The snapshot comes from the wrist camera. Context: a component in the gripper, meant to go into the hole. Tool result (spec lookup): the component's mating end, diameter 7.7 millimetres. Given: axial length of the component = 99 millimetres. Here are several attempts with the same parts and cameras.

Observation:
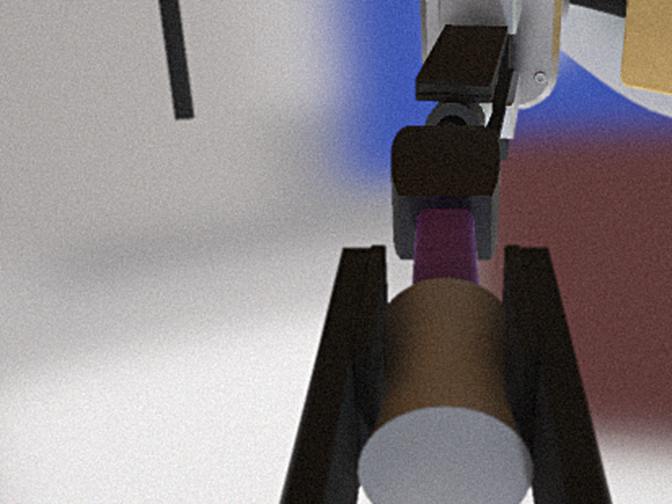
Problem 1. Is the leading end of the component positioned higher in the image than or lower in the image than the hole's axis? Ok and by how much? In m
Higher, 0.0050 m
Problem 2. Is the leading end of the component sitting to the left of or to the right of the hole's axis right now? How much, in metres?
Right, 0.0019 m
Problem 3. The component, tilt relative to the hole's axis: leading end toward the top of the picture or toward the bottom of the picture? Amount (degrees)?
Up, 7.3°
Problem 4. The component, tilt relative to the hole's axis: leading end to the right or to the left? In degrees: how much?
Left, 9.1°
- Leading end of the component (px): [445, 136]

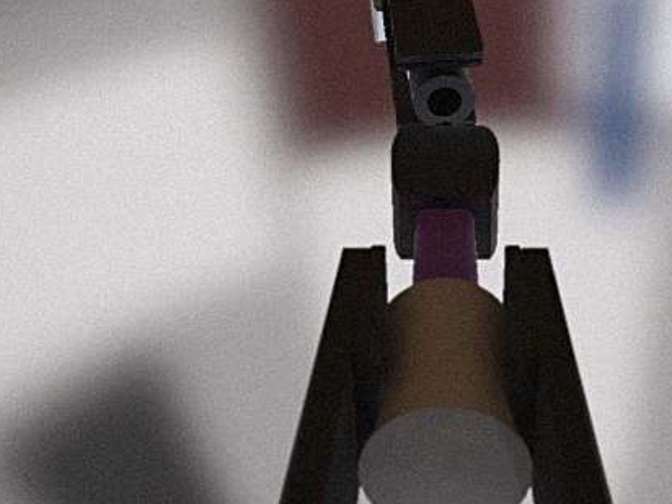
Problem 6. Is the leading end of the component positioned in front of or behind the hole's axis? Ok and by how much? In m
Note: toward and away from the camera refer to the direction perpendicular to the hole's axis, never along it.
Behind, 0.0010 m
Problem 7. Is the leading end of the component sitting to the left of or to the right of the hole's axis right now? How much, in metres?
Left, 0.0018 m
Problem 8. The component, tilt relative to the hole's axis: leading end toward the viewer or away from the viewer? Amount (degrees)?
Away, 16.6°
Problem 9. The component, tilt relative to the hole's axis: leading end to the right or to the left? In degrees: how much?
Right, 4.8°
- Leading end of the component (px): [445, 136]

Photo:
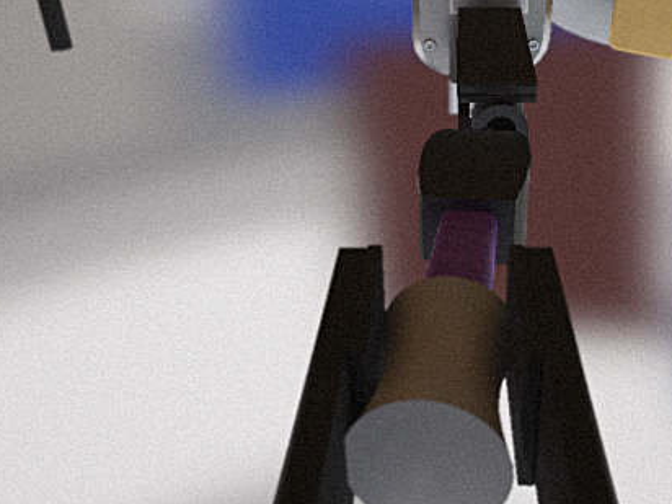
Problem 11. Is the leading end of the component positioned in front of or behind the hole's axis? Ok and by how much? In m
In front, 0.0092 m
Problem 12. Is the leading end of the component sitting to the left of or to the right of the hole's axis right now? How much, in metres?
Left, 0.0046 m
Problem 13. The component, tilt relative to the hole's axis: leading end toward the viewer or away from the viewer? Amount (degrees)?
Away, 2.2°
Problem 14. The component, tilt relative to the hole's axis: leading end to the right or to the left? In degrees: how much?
Right, 6.2°
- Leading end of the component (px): [483, 141]

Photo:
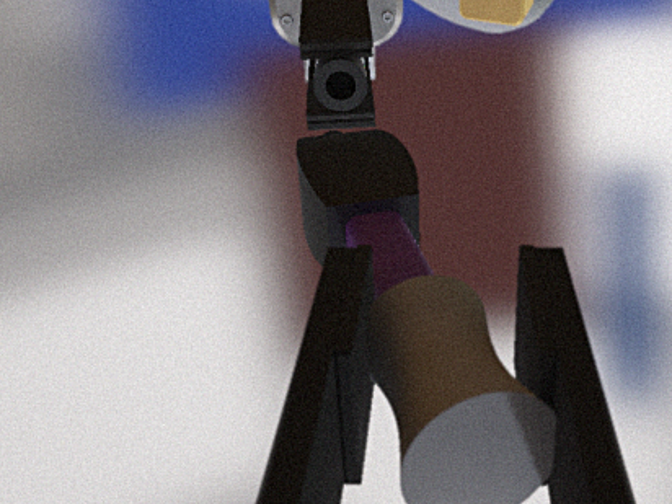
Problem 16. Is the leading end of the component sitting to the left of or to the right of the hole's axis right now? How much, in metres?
Left, 0.0022 m
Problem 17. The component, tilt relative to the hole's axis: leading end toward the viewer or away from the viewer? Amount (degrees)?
Away, 0.9°
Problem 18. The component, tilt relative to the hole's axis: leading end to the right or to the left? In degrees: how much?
Left, 9.8°
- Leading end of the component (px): [332, 145]

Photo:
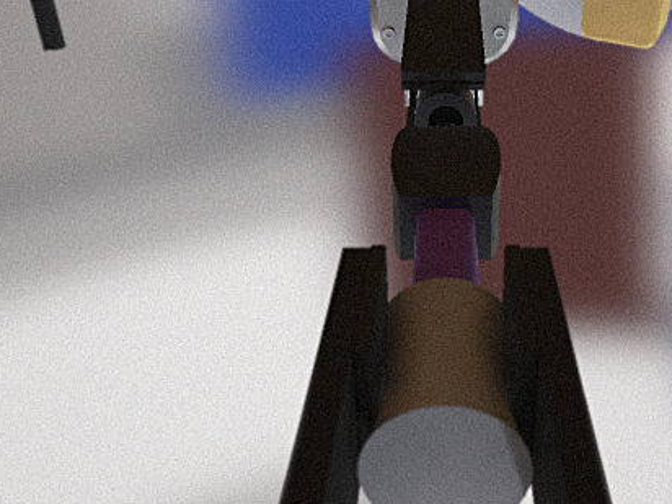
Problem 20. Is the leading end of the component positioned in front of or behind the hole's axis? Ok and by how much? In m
0.0000 m
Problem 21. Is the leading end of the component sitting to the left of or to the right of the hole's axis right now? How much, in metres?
Right, 0.0001 m
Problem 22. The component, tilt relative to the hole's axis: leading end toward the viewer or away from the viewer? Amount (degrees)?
Away, 0.1°
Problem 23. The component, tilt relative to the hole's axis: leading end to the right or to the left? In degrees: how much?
Right, 0.1°
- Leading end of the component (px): [445, 136]

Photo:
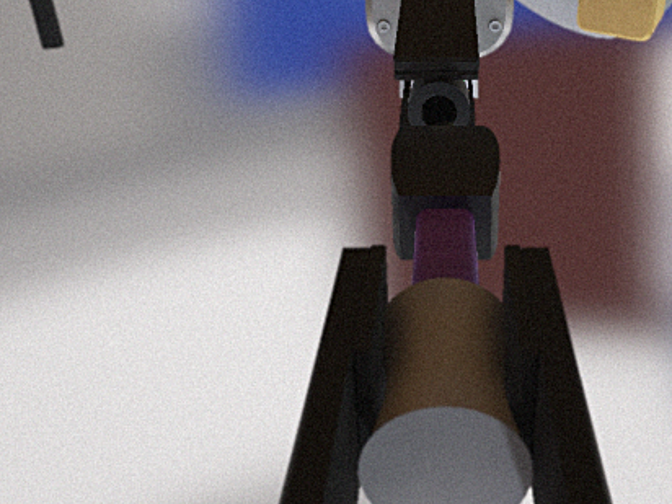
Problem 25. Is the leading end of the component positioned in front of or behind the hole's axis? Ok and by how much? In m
Behind, 0.0025 m
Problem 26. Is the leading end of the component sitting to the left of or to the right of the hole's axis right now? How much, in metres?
Right, 0.0016 m
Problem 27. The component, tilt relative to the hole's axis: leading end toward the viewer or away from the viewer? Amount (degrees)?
0.0°
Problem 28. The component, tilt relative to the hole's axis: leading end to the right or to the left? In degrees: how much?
0.0°
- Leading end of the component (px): [445, 136]
